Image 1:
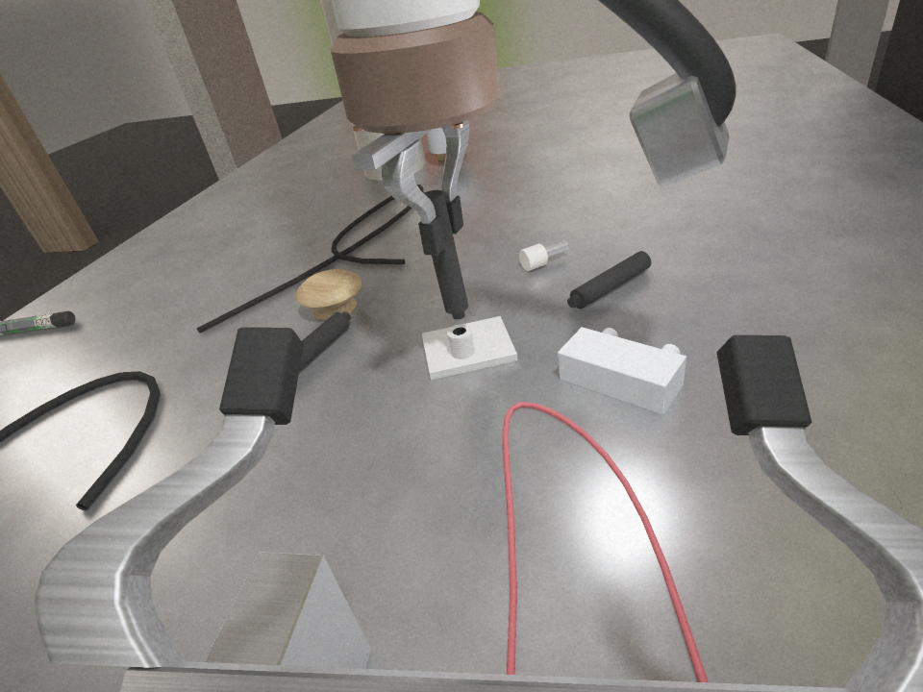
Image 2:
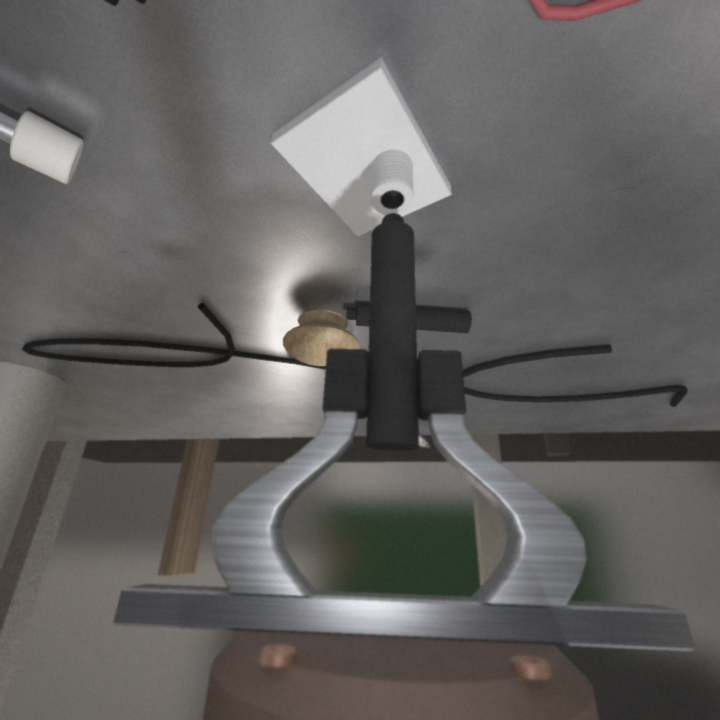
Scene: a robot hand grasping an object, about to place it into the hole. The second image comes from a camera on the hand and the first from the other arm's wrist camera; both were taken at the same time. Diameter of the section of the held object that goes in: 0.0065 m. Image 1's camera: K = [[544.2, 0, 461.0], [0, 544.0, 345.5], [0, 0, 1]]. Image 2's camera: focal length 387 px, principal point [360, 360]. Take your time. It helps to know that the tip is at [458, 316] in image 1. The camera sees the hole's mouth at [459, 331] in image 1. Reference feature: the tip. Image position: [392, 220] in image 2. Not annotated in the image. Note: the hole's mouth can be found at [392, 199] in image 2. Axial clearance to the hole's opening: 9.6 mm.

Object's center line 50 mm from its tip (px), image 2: [392, 382]
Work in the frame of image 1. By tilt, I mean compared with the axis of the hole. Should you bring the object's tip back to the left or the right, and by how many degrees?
The left, 2.6°
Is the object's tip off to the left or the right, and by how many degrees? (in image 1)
The right, 2.6°
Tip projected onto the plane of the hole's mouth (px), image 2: [392, 196]
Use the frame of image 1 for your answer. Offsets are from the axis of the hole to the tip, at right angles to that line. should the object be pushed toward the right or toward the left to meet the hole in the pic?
toward the left
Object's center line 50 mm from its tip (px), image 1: [437, 227]
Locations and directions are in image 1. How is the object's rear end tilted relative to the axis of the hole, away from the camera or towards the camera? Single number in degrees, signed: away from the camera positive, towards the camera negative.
1.5
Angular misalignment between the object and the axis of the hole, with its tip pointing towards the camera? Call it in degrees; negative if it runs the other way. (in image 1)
1.5
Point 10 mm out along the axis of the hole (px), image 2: [392, 224]
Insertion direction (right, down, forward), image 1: [0.15, 0.80, 0.58]
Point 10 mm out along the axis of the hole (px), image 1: [456, 315]
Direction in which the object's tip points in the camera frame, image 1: [0.19, 0.81, 0.56]
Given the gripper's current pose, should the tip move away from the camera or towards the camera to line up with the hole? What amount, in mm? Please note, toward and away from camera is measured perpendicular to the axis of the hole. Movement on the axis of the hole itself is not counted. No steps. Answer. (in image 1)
Away, 0.6 mm
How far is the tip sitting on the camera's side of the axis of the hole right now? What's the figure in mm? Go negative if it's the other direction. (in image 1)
0.6
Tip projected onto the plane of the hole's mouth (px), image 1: [461, 331]
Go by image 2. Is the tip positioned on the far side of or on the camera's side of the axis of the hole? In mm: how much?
Camera's side, 1.3 mm
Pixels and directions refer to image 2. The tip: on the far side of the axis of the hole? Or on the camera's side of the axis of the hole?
Camera's side
